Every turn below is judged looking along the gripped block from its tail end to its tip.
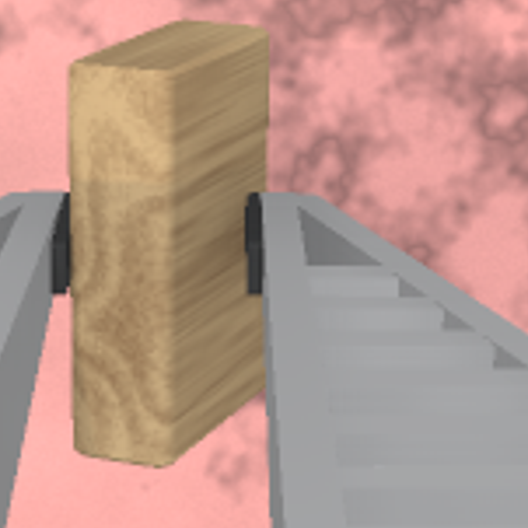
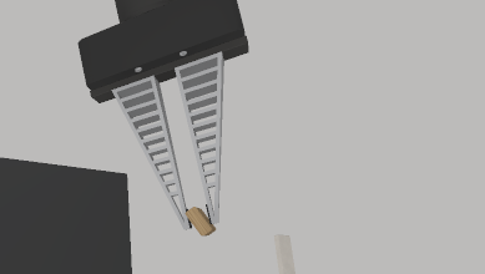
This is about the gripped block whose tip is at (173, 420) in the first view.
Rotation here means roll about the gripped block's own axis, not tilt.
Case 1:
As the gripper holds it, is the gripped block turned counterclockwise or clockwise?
clockwise

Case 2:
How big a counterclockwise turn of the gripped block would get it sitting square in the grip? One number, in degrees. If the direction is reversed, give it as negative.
+23
